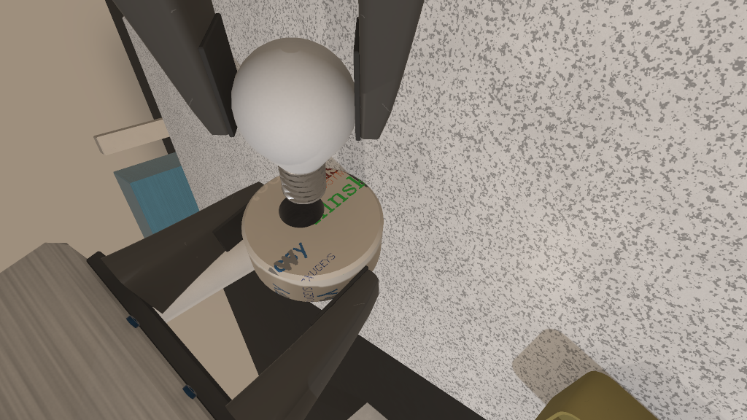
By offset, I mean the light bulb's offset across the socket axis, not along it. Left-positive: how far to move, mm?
2.3 mm
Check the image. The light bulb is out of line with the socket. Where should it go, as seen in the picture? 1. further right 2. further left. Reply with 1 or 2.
2
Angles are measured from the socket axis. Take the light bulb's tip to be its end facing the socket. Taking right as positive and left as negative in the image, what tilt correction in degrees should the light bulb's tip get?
1.7°
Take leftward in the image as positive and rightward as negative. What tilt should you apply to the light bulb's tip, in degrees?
-1.7°
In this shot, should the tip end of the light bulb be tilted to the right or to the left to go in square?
It should be tilted to the right.
